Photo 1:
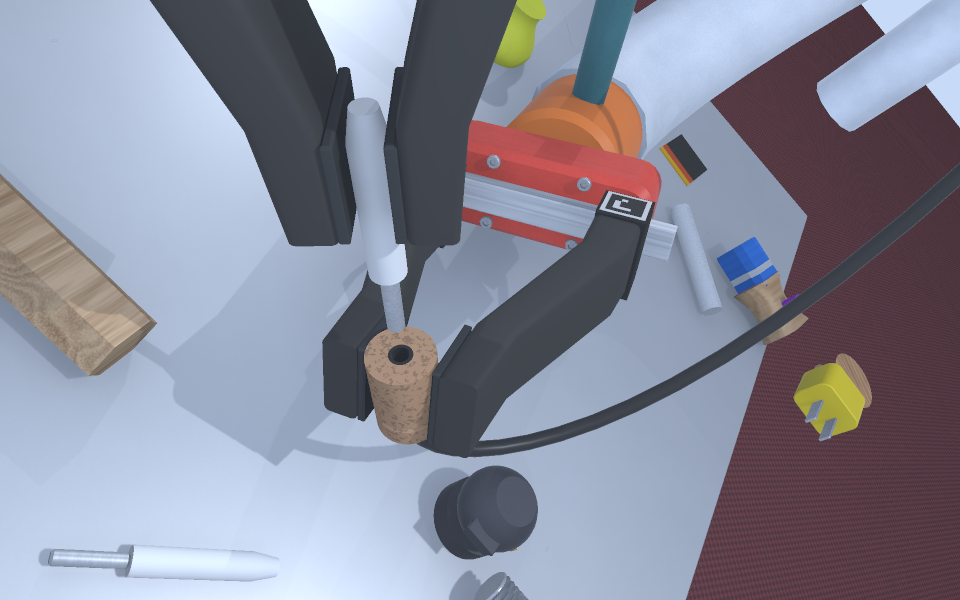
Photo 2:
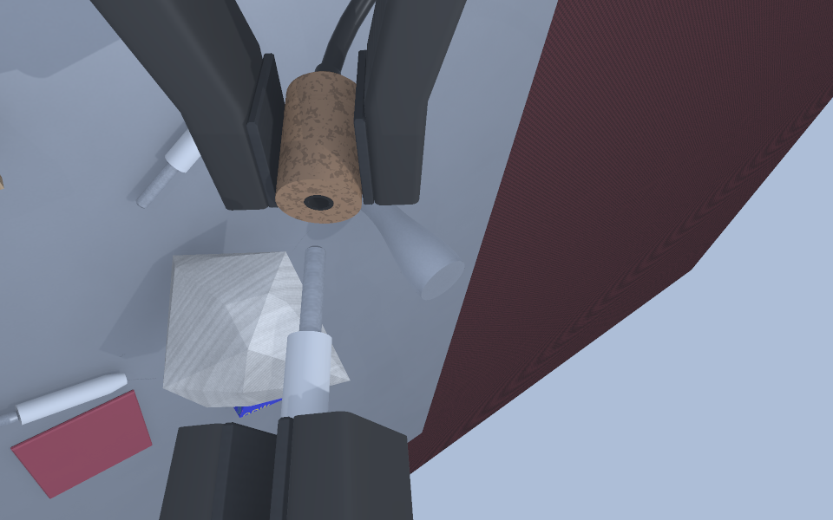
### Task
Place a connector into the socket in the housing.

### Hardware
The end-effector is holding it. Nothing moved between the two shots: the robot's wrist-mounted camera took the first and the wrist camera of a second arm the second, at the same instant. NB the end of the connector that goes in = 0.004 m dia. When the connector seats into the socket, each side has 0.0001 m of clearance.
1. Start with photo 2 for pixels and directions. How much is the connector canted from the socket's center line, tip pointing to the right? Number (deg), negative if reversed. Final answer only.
0
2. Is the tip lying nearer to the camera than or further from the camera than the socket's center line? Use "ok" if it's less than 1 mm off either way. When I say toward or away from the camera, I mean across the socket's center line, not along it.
ok
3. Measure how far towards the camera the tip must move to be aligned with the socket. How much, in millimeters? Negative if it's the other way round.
+0.1
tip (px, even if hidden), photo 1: [396, 327]
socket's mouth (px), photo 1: [400, 354]
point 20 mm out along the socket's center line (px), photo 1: [392, 297]
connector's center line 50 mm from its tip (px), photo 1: [368, 140]
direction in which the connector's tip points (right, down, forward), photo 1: [0.01, 0.66, 0.75]
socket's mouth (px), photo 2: [318, 202]
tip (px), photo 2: [315, 248]
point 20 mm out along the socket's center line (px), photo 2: [312, 295]
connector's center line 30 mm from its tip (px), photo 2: [305, 404]
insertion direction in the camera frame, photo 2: [-0.01, -0.90, 0.43]
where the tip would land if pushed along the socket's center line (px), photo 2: [319, 203]
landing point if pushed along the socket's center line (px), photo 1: [400, 355]
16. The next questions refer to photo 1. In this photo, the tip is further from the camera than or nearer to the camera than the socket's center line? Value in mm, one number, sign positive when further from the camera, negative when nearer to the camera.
-0.1
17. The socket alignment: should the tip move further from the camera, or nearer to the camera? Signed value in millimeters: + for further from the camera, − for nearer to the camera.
+0.1
